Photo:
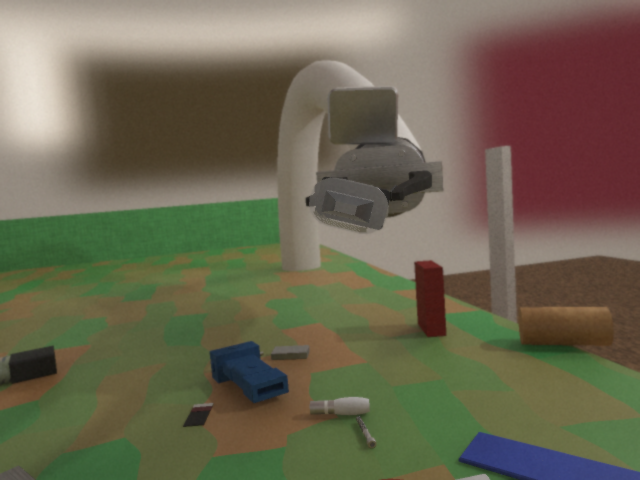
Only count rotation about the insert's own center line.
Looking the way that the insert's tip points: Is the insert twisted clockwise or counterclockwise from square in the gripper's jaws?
counterclockwise
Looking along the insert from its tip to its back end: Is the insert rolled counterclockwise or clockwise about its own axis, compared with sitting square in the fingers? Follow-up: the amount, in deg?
clockwise, 17°
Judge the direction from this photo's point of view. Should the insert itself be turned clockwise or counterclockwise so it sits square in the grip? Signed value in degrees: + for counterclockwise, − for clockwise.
17
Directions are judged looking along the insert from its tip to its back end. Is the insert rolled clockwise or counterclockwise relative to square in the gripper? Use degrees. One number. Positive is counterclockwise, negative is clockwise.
-17
